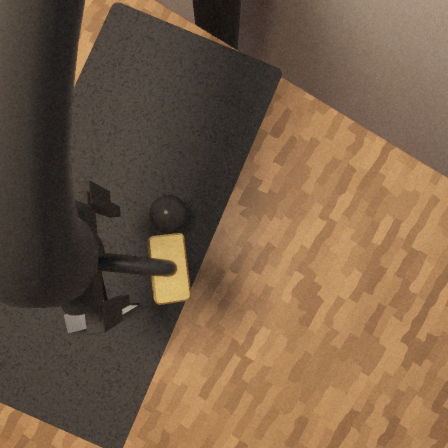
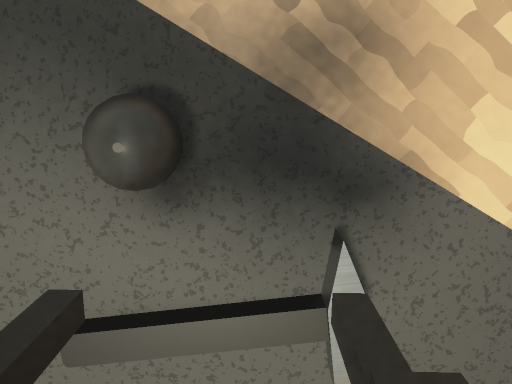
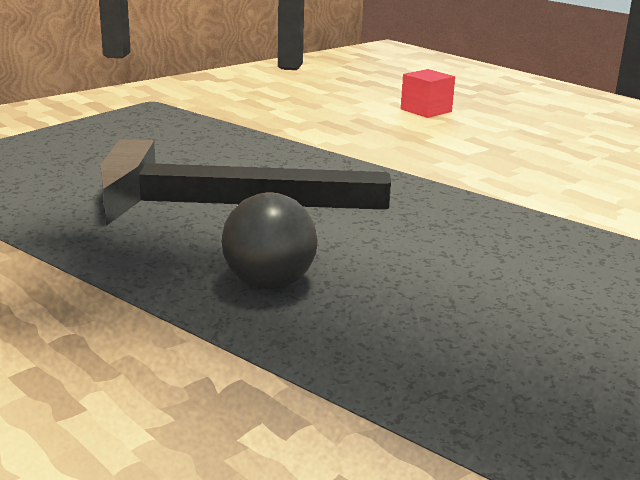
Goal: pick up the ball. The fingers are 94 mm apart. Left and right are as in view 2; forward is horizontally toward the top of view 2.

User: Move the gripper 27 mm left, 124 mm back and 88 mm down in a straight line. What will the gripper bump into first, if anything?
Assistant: Nothing
